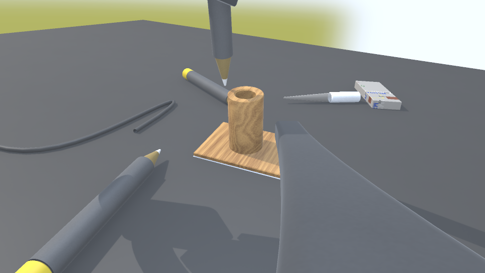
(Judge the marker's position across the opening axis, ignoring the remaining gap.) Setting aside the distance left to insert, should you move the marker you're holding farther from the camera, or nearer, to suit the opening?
Nearer

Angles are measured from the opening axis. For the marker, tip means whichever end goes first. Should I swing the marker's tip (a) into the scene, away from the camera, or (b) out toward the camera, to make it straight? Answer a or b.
b

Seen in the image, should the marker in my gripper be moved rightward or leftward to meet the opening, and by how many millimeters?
Rightward, 14 mm

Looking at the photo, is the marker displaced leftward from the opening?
Yes
